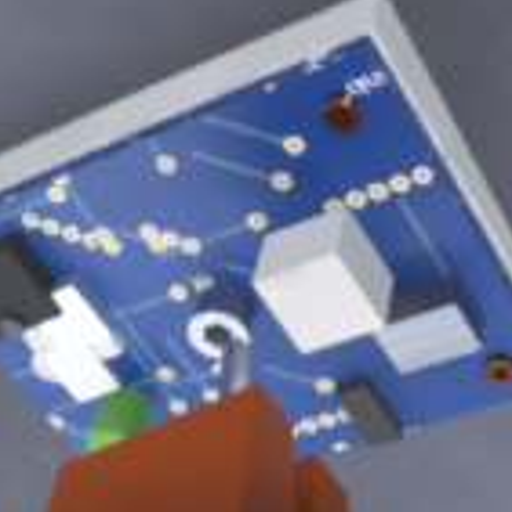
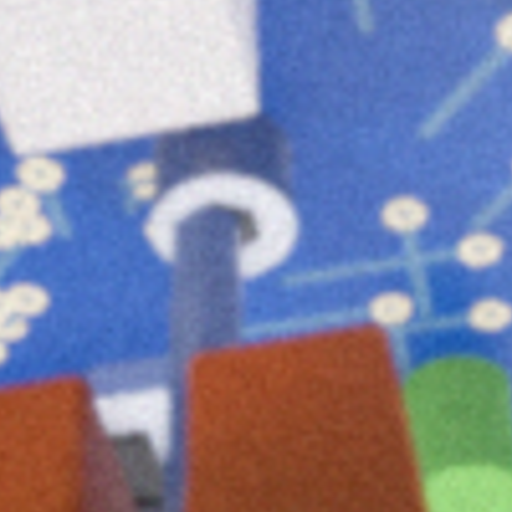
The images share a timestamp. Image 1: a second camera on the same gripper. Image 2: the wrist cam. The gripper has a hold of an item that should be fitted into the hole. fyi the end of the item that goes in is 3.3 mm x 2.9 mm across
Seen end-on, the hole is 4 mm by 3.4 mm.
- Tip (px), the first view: (236, 346)
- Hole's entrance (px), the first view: (218, 335)
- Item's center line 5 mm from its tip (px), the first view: (233, 377)
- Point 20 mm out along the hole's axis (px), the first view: (177, 468)
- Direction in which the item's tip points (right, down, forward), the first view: [-0.03, -0.55, 0.84]
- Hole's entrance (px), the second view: (223, 229)
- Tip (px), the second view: (207, 230)
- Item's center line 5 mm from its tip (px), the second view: (207, 299)
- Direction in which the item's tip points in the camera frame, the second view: [0.01, -0.68, 0.73]
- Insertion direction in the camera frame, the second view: [0.00, -0.79, 0.61]
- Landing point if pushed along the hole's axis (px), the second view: (207, 181)
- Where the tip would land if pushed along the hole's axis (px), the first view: (241, 327)

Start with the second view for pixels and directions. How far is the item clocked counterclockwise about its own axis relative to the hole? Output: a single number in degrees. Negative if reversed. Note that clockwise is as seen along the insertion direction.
-5

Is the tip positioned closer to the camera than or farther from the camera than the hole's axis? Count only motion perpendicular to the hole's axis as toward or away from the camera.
Closer

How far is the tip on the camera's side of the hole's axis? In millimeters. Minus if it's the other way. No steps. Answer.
3.0

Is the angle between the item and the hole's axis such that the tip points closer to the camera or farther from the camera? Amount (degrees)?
Farther, 9 deg

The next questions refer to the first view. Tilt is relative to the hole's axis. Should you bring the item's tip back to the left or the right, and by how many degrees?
The right, 8°

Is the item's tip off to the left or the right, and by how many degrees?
The left, 8°
